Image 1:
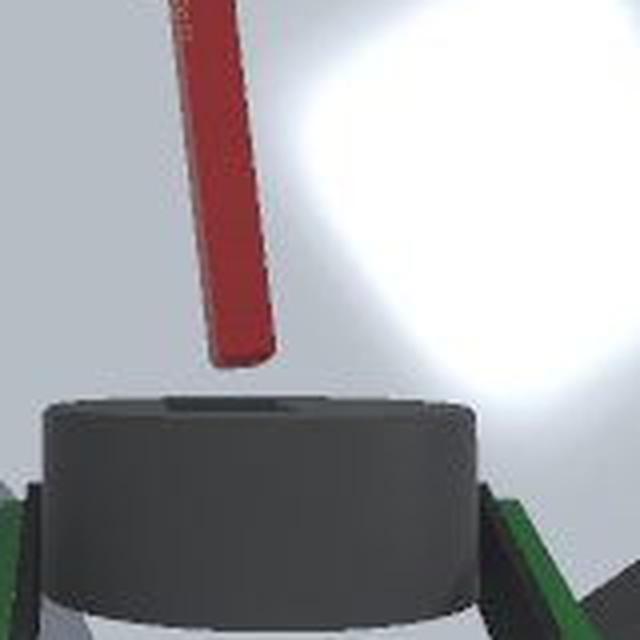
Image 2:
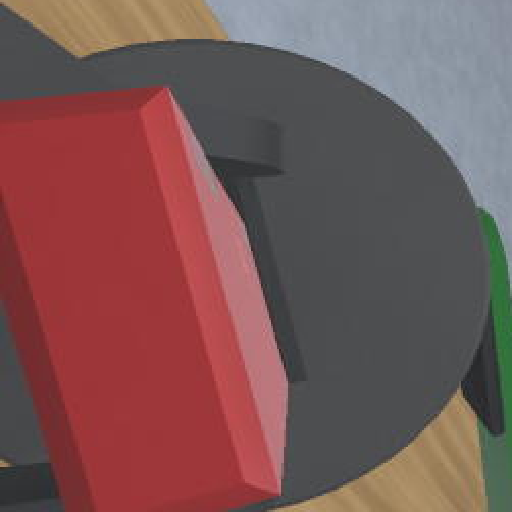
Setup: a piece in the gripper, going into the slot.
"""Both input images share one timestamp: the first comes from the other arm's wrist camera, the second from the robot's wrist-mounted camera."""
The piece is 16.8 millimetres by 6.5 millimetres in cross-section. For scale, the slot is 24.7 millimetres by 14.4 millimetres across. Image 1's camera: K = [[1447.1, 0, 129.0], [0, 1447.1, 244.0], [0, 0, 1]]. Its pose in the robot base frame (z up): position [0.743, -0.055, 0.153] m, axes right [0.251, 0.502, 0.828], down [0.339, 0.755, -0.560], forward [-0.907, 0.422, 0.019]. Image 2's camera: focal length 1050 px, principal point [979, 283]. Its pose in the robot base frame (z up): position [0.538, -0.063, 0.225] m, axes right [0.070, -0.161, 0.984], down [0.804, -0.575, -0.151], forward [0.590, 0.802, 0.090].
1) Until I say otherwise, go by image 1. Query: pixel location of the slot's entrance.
[226, 405]
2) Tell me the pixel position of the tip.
[242, 366]
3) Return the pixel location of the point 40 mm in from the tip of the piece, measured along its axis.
[203, 33]
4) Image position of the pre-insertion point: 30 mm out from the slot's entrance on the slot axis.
[225, 153]
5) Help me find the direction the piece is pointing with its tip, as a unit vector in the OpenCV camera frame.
[0.11, 0.99, -0.13]
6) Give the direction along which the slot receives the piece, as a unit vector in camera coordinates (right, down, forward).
[0.00, 1.00, -0.06]
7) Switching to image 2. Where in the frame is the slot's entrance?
[197, 285]
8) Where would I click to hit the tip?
[229, 313]
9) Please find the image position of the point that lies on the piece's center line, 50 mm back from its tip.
[188, 313]
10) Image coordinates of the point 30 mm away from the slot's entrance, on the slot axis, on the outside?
[223, 293]
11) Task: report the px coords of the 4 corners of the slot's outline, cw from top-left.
[73, 178], [247, 157], [307, 380], [144, 419]
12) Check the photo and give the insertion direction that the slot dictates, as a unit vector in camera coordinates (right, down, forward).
[-0.64, -0.02, 0.77]
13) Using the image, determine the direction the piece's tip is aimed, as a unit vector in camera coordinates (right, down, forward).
[-0.55, 0.02, 0.84]
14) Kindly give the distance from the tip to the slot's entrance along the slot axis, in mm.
4.8 mm
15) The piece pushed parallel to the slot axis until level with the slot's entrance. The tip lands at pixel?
[225, 311]
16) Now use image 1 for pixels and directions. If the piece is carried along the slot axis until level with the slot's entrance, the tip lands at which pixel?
[242, 407]
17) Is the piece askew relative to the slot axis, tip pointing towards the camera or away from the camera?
towards
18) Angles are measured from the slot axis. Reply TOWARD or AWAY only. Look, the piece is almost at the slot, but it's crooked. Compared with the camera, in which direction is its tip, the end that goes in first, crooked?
TOWARD
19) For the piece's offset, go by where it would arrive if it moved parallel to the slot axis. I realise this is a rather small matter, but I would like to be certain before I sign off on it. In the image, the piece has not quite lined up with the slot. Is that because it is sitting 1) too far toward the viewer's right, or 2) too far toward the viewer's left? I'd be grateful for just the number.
1
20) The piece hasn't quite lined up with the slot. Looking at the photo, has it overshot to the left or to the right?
It has overshot to the right.
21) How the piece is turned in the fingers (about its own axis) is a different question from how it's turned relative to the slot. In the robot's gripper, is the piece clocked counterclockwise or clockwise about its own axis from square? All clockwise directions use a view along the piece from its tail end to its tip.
counterclockwise
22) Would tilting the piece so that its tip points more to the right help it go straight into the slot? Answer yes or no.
no
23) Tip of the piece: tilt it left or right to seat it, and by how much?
Left by 6°
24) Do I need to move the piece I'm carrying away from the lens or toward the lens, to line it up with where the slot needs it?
I need to move it away from the lens.
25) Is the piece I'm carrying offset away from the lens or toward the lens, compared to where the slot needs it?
It's offset toward the lens.
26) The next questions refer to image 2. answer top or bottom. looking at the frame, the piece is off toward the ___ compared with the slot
bottom
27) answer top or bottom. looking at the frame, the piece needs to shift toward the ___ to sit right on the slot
top
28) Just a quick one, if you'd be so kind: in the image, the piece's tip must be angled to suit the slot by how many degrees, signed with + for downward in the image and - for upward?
-3°
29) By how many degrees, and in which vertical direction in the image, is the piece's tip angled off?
3° down
